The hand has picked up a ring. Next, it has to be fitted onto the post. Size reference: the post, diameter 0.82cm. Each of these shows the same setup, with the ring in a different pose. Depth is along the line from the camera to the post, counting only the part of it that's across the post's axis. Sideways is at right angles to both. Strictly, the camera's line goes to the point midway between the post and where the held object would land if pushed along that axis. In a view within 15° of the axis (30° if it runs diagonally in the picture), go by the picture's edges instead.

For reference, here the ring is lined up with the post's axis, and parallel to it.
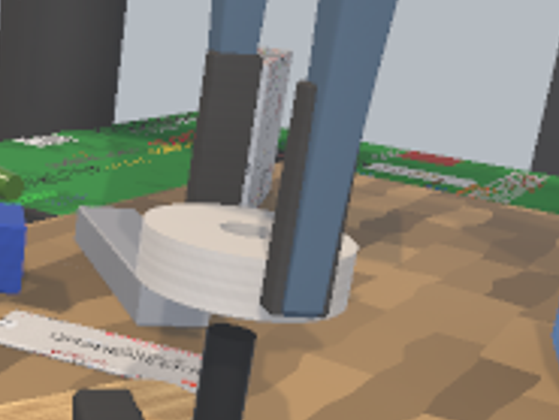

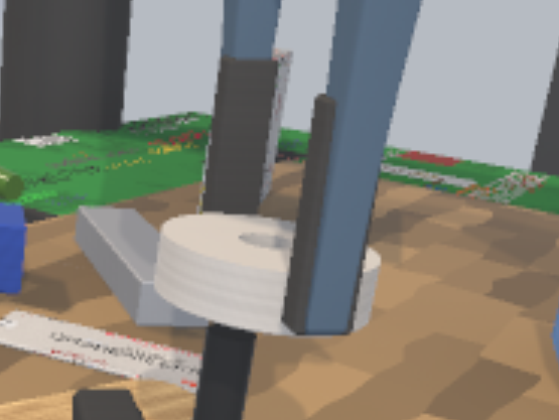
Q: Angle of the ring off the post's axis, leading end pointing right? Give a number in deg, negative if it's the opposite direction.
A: 0.0
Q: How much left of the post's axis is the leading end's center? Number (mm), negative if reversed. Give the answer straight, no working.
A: -3.4
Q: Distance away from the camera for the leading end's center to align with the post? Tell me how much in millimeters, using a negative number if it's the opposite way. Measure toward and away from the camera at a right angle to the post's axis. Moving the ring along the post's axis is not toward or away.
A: 2.6
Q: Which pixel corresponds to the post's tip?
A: (231, 332)

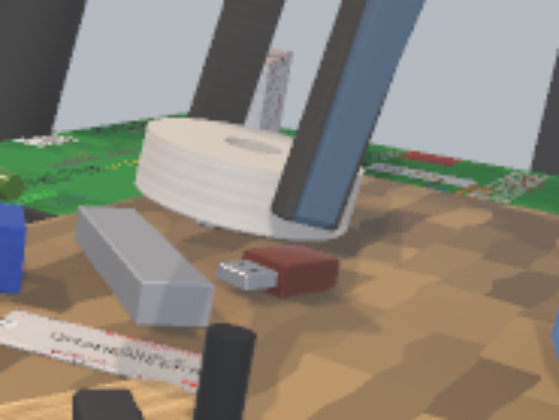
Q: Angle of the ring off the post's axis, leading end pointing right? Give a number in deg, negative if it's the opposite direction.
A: -5.2
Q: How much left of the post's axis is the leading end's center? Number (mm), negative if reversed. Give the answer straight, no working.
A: 2.1
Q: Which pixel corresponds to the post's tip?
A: (231, 332)

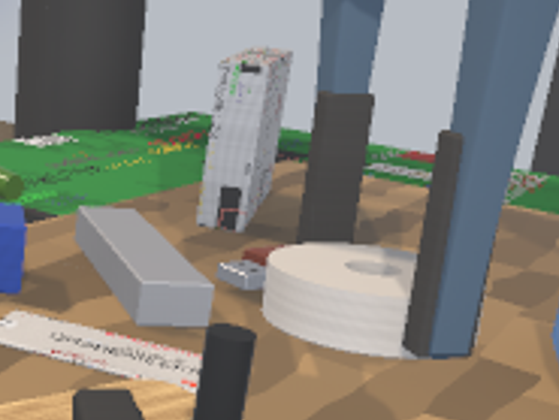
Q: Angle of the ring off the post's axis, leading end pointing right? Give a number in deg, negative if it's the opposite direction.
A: 3.1
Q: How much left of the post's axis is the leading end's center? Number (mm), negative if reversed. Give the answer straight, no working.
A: -20.7
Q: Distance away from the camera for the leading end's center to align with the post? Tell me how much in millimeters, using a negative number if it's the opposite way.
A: -9.8
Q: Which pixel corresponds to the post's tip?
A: (231, 332)

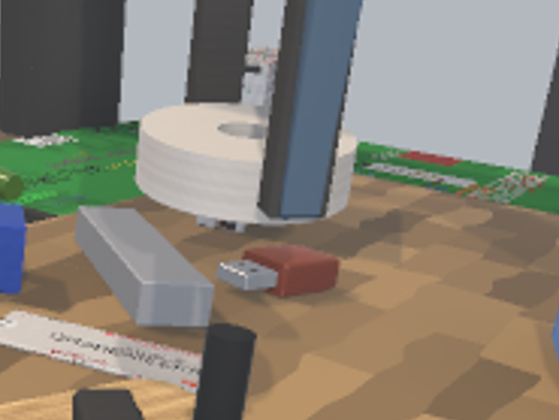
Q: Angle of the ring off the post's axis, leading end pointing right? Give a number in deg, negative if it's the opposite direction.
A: 1.4
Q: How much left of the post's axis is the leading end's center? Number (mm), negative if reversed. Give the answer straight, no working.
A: 2.5
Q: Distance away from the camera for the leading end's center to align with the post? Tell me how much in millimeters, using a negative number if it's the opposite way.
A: -3.2
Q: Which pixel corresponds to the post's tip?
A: (231, 332)

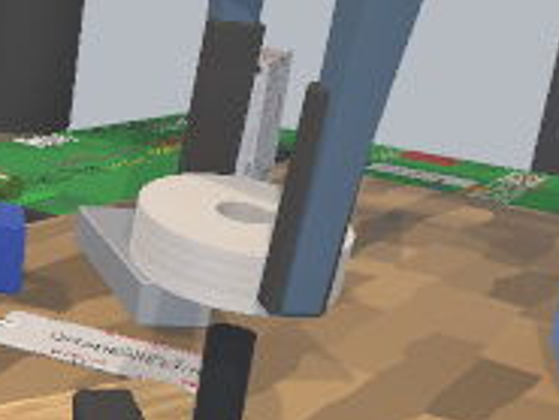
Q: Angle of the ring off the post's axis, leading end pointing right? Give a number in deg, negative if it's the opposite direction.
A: -3.1
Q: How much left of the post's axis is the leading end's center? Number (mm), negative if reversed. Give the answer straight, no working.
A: 1.5
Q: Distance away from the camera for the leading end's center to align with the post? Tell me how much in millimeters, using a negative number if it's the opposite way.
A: 0.9
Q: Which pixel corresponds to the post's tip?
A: (231, 332)

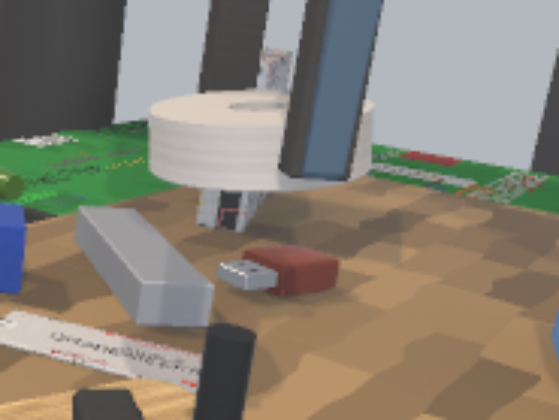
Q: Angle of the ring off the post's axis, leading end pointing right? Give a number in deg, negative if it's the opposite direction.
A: 7.9
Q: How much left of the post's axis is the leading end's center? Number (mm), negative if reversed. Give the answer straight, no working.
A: 0.2
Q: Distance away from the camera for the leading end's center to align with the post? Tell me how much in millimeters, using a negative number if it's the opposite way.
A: 0.1
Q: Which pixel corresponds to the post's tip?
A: (231, 332)

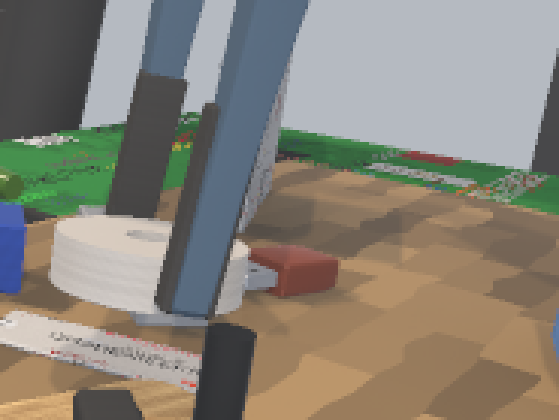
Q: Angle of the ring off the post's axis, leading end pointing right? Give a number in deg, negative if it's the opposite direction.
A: 0.0
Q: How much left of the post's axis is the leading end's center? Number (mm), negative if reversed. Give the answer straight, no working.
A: 15.6
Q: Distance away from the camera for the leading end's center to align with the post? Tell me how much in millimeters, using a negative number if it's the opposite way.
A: -10.4
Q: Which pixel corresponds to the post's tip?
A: (231, 332)
